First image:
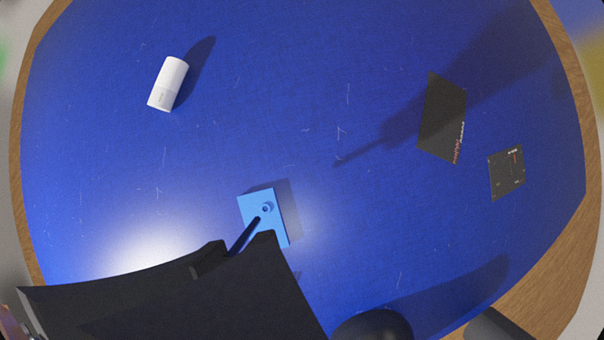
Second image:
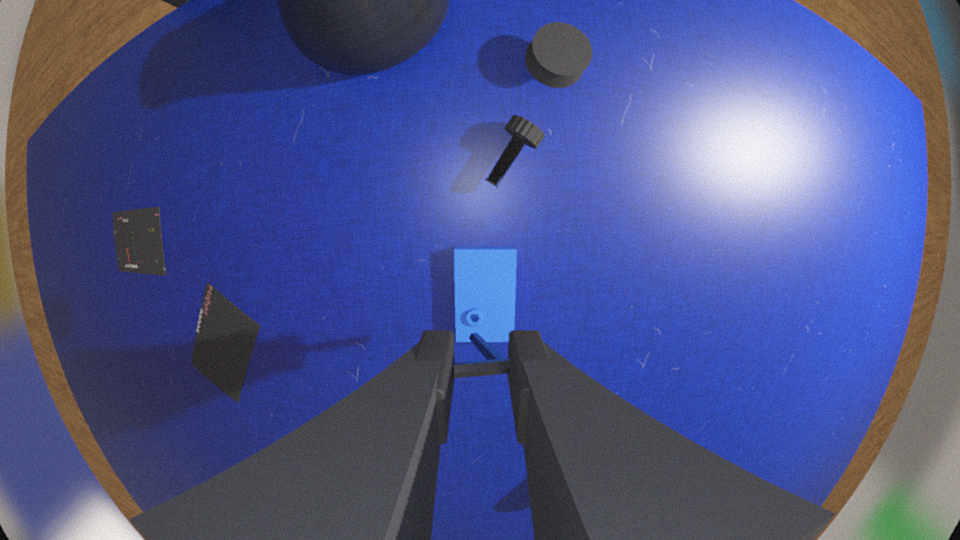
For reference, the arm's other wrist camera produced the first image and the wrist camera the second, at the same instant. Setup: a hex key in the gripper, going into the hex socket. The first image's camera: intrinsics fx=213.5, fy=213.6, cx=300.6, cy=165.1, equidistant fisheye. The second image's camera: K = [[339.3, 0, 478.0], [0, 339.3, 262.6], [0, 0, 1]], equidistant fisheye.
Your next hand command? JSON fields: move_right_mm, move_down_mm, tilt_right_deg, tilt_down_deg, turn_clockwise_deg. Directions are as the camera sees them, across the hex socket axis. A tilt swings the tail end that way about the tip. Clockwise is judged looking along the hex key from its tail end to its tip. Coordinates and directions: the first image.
{"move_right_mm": -0.3, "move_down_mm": -1.8, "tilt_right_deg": 8, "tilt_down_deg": -15, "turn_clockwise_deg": 0}
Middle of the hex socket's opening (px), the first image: (265, 208)
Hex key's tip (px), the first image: (258, 218)
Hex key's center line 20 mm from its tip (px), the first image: (246, 233)
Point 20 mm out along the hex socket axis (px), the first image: (259, 213)
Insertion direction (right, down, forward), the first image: [0.02, 0.02, 1.00]
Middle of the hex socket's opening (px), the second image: (474, 318)
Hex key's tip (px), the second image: (474, 337)
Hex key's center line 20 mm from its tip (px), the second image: (484, 347)
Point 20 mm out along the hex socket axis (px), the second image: (473, 333)
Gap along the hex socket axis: 28 mm
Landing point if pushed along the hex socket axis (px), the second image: (474, 315)
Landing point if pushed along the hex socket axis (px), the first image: (265, 211)
